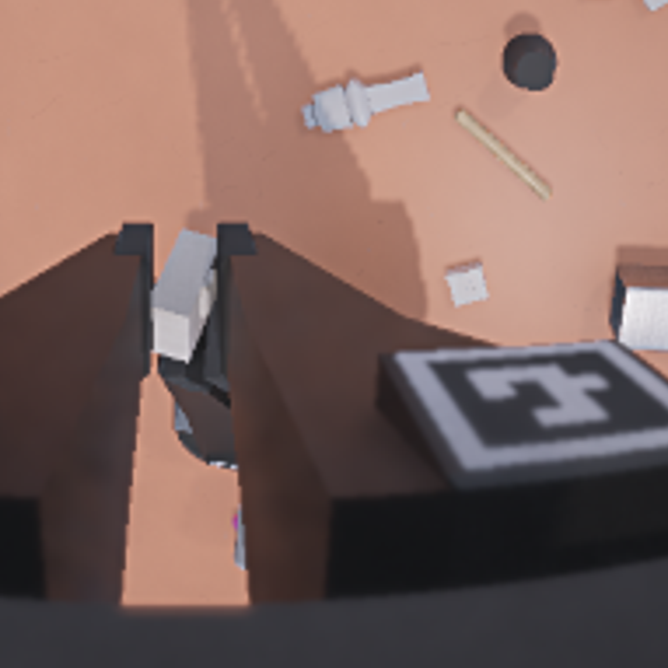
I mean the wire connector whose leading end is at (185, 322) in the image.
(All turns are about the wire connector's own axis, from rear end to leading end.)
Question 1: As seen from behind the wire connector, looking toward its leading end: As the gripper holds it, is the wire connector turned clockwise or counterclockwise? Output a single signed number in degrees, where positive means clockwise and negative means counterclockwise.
20

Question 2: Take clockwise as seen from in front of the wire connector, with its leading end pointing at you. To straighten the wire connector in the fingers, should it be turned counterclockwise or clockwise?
Clockwise

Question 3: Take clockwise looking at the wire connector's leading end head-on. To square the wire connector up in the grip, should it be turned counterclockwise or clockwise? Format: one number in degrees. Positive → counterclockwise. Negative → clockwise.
-20

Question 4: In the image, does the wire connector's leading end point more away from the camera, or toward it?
Away
